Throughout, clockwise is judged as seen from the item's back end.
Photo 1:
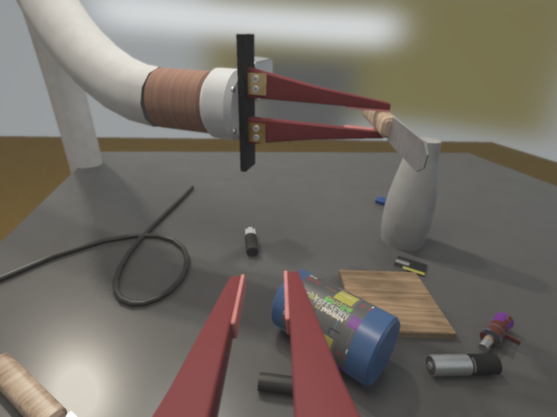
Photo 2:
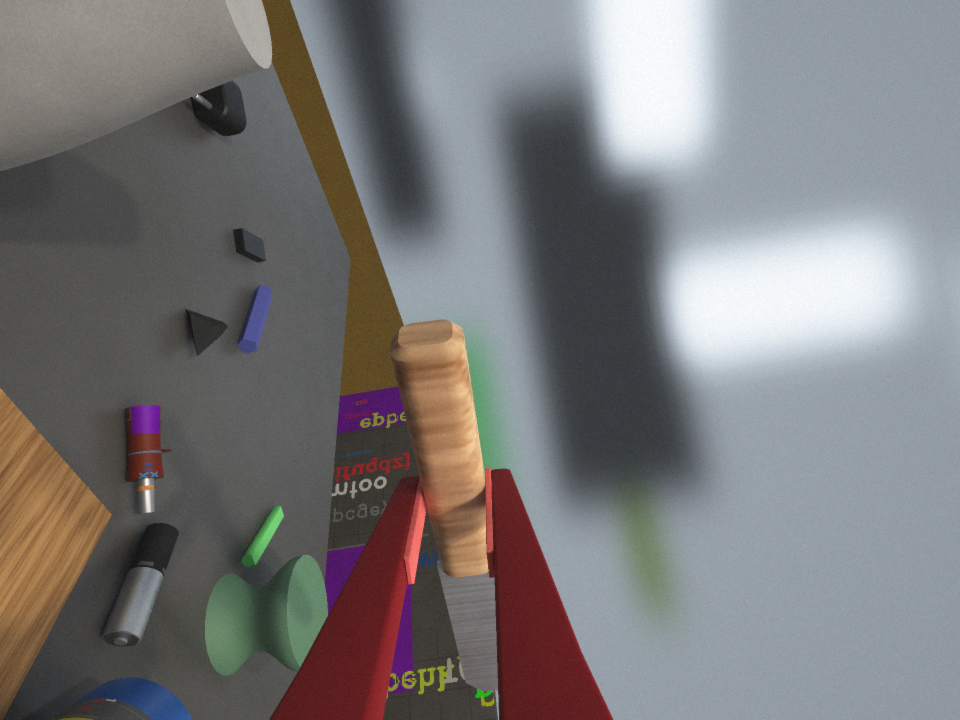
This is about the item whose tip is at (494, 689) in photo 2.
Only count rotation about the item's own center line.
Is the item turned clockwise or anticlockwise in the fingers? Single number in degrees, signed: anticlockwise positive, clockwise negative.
2
